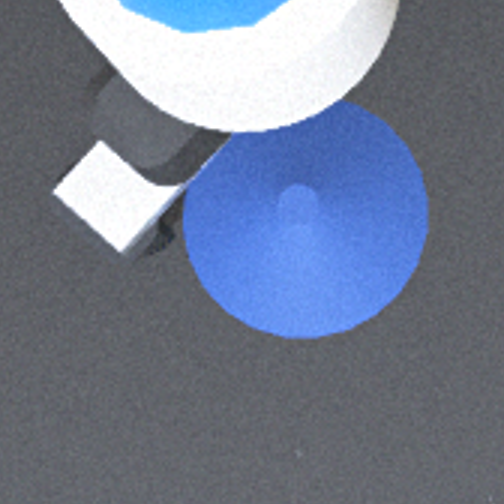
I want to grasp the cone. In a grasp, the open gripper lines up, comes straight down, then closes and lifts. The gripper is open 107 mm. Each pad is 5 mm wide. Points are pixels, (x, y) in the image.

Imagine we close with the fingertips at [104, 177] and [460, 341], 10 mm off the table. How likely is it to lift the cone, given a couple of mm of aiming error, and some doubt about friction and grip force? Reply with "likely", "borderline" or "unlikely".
unlikely
